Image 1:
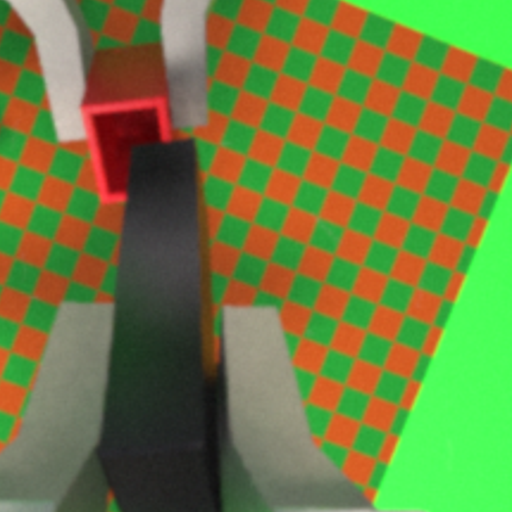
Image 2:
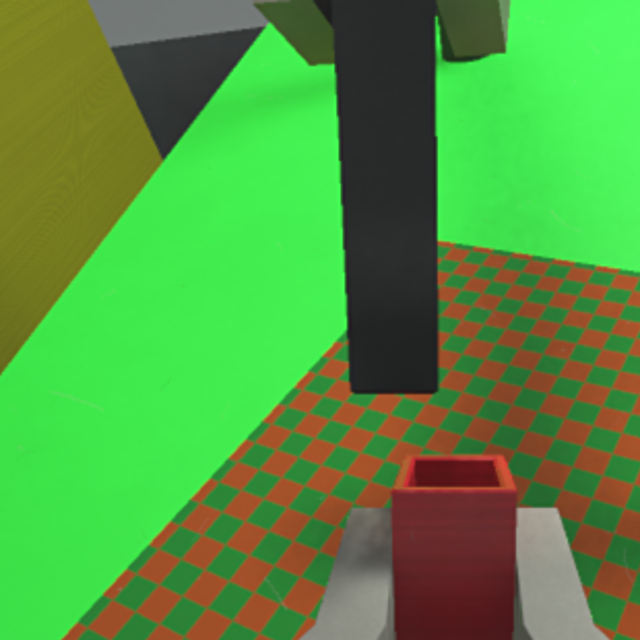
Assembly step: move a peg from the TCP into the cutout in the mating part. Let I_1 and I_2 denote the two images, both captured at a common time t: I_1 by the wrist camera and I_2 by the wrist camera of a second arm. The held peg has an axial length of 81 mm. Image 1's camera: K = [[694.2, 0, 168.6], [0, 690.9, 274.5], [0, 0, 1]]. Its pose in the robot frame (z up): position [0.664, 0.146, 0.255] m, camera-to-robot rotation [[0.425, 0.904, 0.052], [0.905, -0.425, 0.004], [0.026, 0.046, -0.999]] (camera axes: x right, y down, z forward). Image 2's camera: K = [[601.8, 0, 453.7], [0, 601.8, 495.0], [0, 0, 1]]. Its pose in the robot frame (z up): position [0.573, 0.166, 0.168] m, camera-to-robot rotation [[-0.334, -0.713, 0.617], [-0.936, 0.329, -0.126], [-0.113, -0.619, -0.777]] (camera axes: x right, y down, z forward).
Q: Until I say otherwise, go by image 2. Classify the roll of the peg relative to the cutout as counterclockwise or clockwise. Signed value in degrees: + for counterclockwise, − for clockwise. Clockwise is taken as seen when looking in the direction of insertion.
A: 2

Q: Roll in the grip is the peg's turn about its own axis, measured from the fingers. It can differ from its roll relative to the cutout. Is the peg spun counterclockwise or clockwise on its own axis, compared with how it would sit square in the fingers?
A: counterclockwise

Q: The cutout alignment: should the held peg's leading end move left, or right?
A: right

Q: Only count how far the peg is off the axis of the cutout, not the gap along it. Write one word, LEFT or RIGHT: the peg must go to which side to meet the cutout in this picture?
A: RIGHT
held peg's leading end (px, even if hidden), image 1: x=171, y=180
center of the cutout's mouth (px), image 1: x=132, y=153
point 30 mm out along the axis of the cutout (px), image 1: x=123, y=224
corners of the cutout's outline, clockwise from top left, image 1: x=91, y=115, x=157, y=107, x=169, y=189, x=109, y=195
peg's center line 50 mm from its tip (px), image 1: x=167, y=335
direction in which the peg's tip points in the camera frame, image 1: [0.01, -0.63, 0.78]
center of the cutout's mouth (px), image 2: x=454, y=470
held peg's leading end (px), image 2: x=397, y=388
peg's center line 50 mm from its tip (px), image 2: x=389, y=51
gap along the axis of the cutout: 15 mm
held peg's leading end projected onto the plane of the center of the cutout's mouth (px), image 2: x=399, y=470
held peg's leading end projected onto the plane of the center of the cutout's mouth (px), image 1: x=172, y=149

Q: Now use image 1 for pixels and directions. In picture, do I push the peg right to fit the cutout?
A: No
